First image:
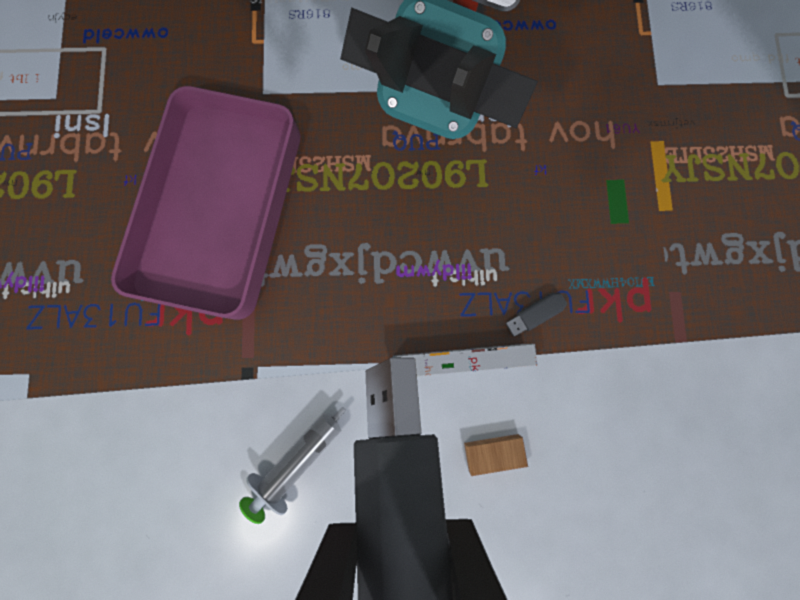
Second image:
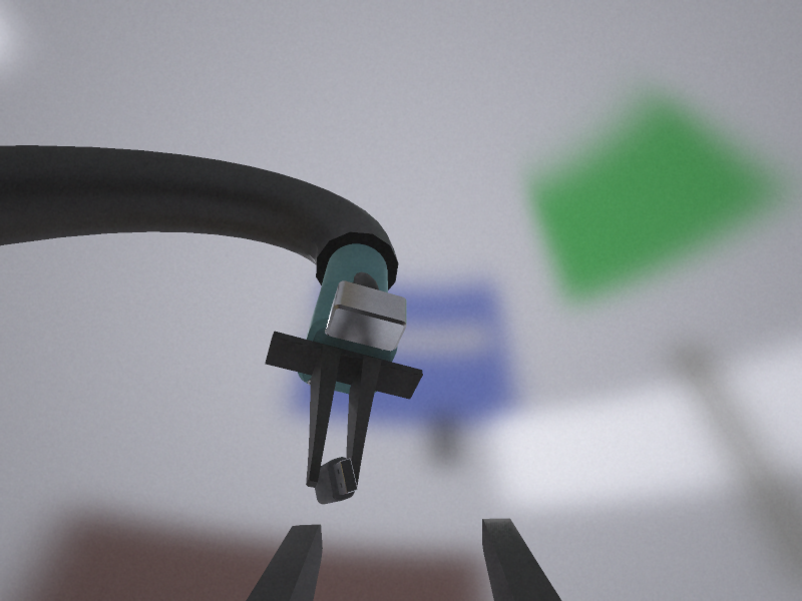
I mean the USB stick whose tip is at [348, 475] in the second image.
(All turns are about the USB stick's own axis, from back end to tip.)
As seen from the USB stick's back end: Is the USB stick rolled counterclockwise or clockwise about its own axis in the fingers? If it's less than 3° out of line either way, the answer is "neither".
clockwise

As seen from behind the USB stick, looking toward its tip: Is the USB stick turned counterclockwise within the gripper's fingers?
no

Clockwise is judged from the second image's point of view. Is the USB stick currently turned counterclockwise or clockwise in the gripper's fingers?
counterclockwise
